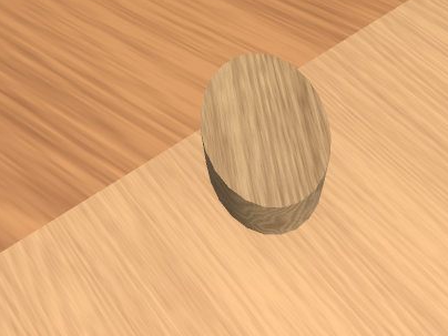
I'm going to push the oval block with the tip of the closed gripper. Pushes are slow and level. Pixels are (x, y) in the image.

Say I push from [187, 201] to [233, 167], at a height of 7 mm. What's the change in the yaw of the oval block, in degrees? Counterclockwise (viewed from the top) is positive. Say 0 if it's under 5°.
0
